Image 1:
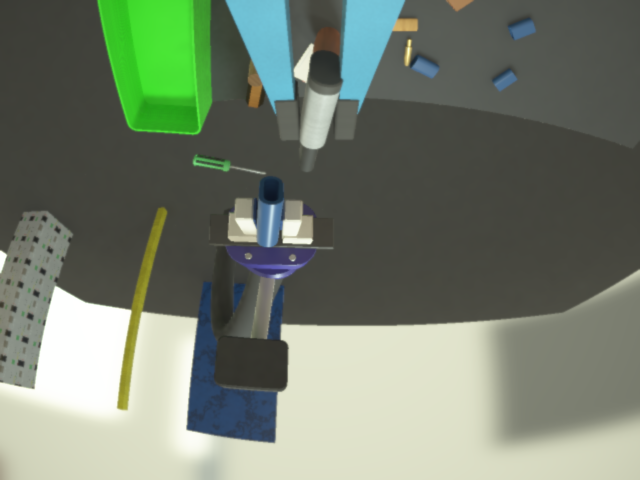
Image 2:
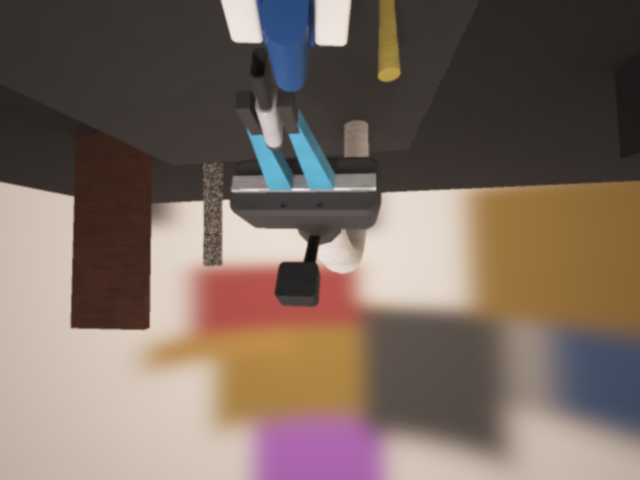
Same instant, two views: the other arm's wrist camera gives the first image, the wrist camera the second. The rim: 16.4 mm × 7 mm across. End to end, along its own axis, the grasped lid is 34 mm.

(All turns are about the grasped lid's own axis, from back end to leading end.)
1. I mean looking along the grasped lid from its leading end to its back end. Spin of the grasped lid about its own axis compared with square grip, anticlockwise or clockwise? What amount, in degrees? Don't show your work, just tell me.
anticlockwise, 3°
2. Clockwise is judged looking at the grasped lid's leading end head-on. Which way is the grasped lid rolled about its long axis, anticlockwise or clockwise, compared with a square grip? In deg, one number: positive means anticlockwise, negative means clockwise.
3
